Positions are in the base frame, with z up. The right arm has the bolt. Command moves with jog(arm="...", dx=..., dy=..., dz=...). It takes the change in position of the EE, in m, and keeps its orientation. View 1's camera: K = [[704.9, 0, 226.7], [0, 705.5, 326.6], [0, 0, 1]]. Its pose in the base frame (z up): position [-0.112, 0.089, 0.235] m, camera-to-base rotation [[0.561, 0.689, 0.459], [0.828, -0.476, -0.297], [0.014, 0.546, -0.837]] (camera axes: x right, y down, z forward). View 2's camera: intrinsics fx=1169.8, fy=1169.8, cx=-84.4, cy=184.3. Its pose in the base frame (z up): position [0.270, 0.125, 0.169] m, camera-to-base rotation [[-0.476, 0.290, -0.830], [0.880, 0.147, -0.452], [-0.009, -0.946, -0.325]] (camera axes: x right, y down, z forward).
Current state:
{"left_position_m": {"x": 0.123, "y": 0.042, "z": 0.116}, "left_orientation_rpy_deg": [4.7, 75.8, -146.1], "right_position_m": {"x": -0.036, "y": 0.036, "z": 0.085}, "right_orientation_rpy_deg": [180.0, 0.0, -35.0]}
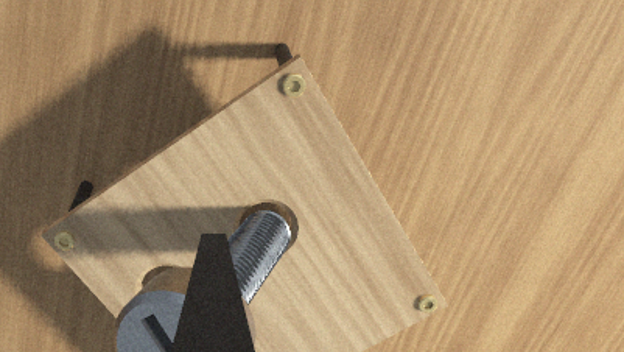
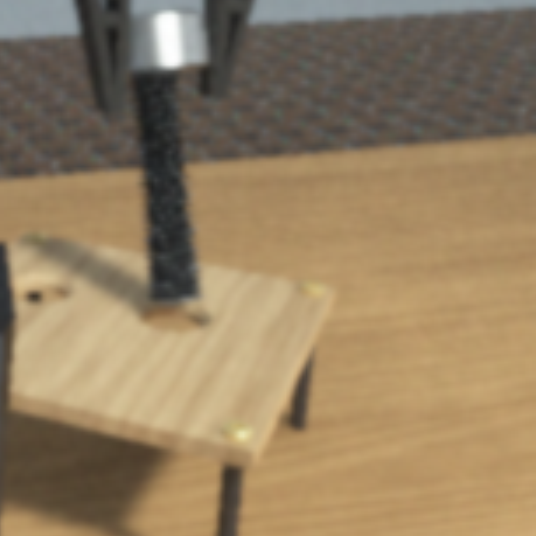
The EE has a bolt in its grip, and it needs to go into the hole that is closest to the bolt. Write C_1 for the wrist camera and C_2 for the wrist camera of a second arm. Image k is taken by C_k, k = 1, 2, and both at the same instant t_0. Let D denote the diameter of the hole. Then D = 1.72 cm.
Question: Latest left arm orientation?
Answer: [4.7, 75.8, -146.1]
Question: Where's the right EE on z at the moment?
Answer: 0.085
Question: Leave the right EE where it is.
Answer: jog(arm="right", dx=0.000, dy=0.000, dz=0.000)
